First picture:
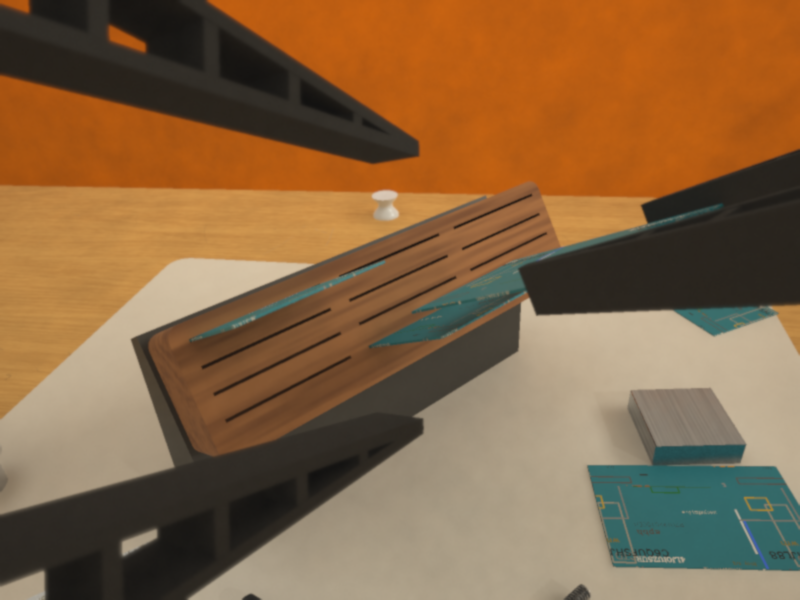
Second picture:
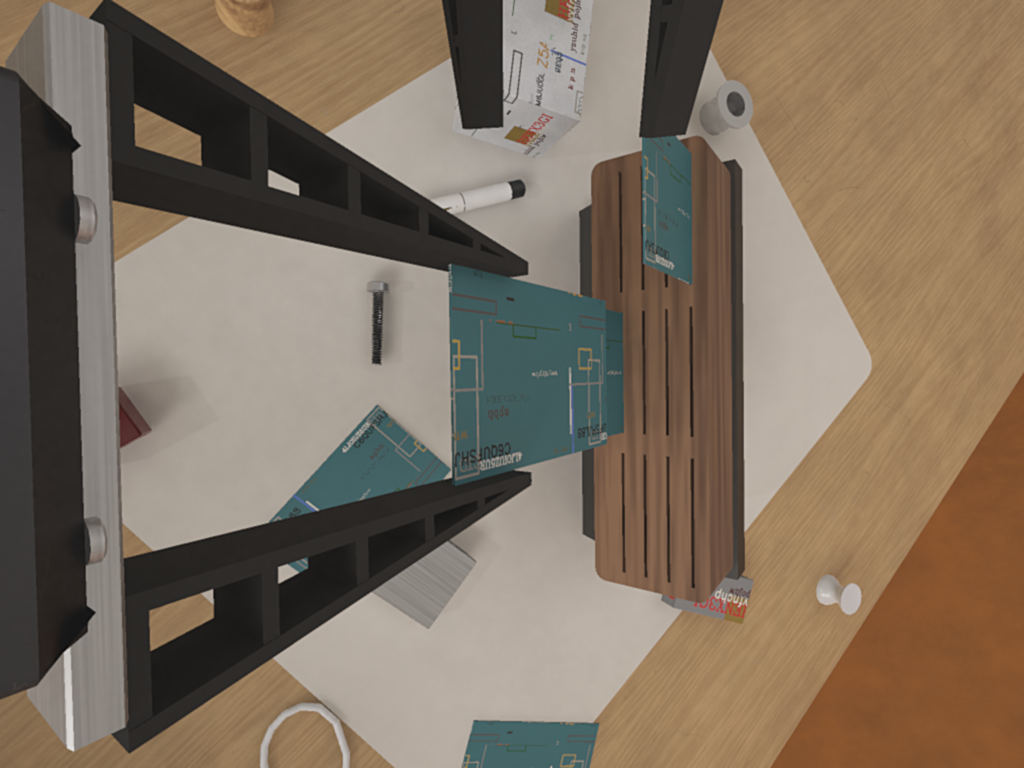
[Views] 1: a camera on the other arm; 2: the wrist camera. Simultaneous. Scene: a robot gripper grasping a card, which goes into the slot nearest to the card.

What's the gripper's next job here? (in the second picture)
It's lined up and straight, so slide it straight in.
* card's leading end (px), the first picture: [466, 285]
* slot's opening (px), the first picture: [410, 299]
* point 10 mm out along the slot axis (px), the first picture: [423, 296]
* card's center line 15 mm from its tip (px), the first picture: [492, 279]
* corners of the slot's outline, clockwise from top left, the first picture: [360, 321], [454, 276], [455, 279], [361, 324]
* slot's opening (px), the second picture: [643, 372]
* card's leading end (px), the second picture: [605, 372]
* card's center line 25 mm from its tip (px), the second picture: [573, 373]
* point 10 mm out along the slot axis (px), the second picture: [635, 372]
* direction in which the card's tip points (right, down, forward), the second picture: [0.58, -0.02, 0.81]
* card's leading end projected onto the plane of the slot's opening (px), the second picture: [644, 372]
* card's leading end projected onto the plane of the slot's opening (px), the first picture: [410, 298]
